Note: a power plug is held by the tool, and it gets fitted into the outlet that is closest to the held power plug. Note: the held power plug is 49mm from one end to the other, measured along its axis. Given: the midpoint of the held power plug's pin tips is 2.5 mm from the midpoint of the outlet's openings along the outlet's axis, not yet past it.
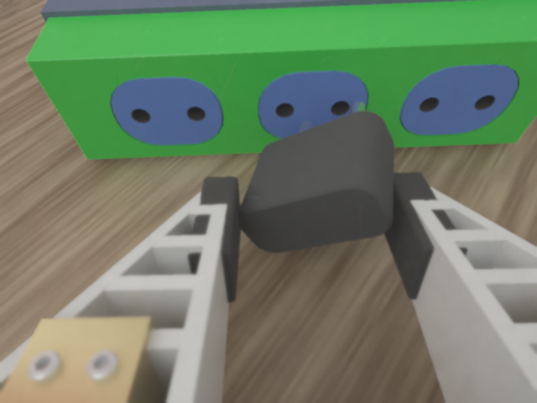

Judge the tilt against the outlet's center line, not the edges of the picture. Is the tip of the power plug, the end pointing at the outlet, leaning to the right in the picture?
Yes
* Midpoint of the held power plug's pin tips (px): (331, 116)
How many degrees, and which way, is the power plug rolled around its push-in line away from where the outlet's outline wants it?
32.4° counterclockwise.
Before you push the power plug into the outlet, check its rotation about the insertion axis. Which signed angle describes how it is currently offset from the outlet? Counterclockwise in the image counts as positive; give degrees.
+32.4°
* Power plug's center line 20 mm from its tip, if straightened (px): (340, 160)
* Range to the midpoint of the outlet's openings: 13.2 cm
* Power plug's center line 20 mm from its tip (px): (323, 153)
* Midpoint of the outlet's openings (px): (312, 109)
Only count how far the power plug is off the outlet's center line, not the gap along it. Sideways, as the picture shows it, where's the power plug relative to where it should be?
Too far right
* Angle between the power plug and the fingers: 17.8 deg
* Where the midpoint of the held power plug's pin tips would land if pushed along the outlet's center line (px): (330, 111)
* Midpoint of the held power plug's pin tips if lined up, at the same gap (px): (313, 114)
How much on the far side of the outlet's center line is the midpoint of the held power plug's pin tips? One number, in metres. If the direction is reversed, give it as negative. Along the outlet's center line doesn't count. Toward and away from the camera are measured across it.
0.0026
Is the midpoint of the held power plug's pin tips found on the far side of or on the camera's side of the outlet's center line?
Far side
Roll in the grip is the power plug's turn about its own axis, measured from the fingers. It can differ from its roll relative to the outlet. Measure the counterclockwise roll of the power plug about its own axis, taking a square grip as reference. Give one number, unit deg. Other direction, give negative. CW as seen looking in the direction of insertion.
31.5
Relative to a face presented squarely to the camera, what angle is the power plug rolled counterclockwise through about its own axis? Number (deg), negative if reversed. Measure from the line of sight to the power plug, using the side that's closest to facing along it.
35.8
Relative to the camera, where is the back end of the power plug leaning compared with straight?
Toward the camera
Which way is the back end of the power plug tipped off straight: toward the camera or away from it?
The back end is tipped toward the camera.
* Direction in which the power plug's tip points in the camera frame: [0.24, -0.73, 0.64]
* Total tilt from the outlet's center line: 17.1 deg
